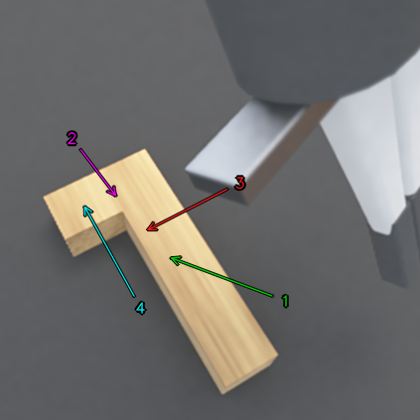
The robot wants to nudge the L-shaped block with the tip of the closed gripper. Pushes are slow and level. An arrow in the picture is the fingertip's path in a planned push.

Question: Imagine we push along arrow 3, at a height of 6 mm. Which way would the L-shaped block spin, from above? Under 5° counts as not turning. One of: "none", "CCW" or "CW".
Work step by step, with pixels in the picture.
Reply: The push goes from [227, 189] to [148, 229].
In the picture, it goes mostly left.
The center of mass is at [161, 253].
The push's line passes above the center of mass.
Pushing left, above the center of mass, turns it counterclockwise.
Answer: CCW
